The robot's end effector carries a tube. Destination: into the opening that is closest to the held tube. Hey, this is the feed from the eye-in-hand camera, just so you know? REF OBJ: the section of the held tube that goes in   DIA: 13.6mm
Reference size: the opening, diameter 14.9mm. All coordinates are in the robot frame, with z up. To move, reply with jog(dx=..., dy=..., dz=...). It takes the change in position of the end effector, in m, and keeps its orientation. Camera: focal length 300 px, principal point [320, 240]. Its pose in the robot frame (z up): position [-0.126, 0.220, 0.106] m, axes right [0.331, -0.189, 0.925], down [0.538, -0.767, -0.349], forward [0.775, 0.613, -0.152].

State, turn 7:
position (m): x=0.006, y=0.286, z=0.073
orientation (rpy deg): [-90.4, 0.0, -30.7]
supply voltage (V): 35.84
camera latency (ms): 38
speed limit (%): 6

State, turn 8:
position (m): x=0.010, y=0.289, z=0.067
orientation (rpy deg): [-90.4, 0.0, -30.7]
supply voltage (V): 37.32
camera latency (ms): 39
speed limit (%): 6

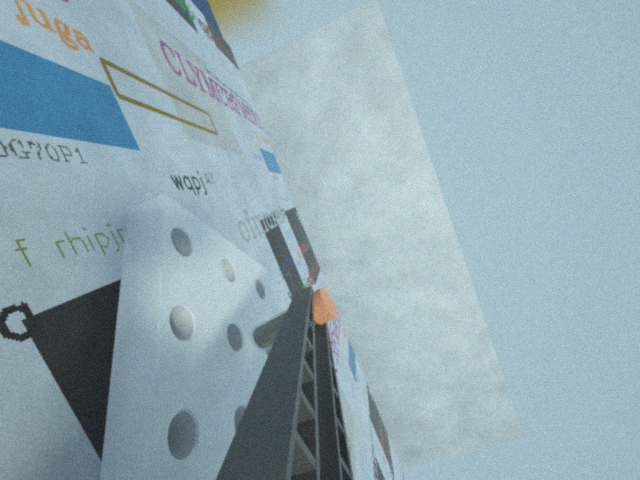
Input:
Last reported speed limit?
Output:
6%
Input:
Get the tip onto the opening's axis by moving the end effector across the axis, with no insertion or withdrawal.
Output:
jog(dx=-0.001, dy=0.005, dz=0.000)
